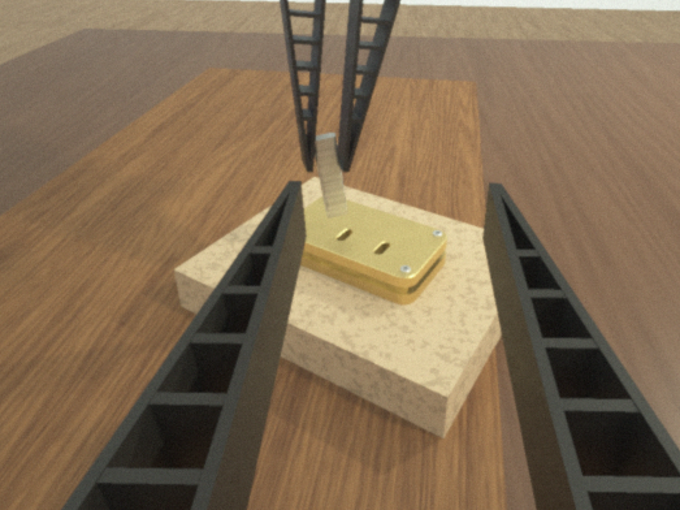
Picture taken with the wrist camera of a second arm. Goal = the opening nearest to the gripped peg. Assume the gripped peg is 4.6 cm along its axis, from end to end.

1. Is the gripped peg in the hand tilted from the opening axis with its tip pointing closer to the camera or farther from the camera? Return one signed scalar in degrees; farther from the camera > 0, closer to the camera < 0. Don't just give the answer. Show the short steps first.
If it were straight, the gripped peg would be seen about 58° from end-on
It's seen about 50° from end-on
Its back end leans 58 - 50 = 8° closer to the camera, so its tip points farther from the camera
=> +8

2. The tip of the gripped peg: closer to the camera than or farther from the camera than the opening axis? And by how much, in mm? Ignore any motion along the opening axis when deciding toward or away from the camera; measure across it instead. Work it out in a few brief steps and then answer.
Tip at [337, 213], opening at [344, 234]
Gap along the axis ≈ 11.1 mm
Pushed straight in, it lands at [337, 232]
Its miss has a component of 2.6 px farther from the camera
Scale that way ≈ 1.11 px/mm
Offset = 2.6 / 1.11 = 2.3 mm
=> Farther, 2.3 mm

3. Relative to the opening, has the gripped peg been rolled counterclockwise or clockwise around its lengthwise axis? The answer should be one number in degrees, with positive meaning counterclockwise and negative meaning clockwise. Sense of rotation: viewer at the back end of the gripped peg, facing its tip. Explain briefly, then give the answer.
Across its tip, its midline runs from [326, 216] to [347, 211]
Matched to the opening, that would run from [331, 220] to [343, 207]
So it's rolled about 44° clockwise
=> -44

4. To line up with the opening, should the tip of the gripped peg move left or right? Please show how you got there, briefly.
Tip at [337, 213], opening at [344, 234]
Gap along the axis ≈ 11.1 mm
Pushed straight in, it lands at [337, 232]
Its miss has a component of 7.2 px left
Scale that way ≈ 1.98 px/mm
Offset = 7.2 / 1.98 = 3.6 mm
=> Right

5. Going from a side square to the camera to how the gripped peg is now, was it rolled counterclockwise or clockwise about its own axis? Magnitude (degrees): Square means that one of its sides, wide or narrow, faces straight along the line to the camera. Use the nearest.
Counterclockwise, 5°

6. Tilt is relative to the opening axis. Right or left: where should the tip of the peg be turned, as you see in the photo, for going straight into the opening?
left

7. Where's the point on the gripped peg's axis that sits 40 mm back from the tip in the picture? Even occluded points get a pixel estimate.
[325, 147]

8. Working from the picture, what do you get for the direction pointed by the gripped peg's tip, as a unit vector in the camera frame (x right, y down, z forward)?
[0.08, 0.81, 0.59]

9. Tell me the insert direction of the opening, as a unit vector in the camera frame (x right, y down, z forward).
[-0.02, 0.89, 0.45]

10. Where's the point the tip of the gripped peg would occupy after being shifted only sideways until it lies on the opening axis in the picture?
[344, 216]

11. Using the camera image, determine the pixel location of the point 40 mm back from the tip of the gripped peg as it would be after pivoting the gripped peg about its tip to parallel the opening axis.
[334, 140]
